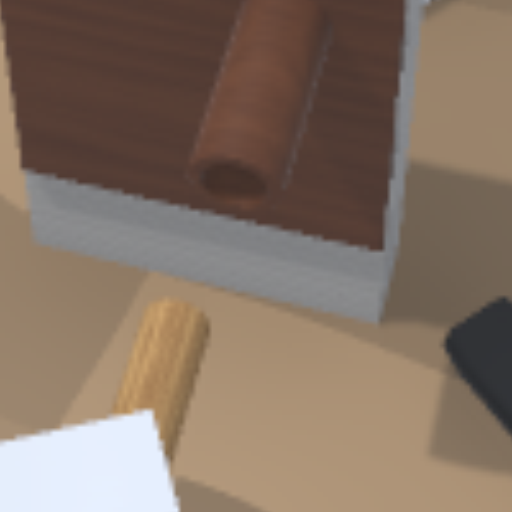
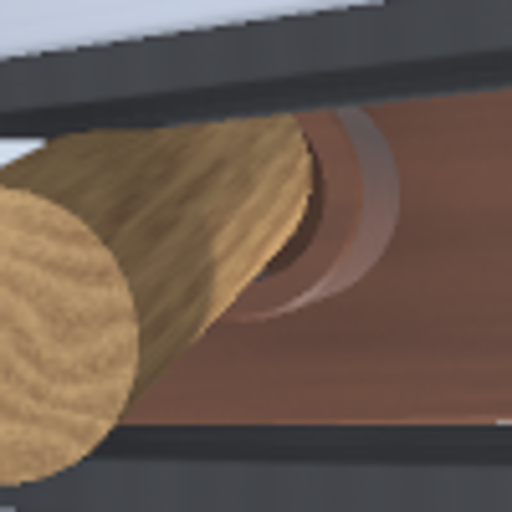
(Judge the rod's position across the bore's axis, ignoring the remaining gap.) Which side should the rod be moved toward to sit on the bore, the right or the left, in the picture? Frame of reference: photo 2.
left
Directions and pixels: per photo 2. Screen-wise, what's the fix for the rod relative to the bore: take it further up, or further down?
Take it further down on the screen.
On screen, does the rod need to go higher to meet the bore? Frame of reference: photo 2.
No
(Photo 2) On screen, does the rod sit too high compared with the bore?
Yes
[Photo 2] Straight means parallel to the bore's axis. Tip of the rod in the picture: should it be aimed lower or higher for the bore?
lower
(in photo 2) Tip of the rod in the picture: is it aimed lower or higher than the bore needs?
higher
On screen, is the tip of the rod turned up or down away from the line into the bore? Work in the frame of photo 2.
up
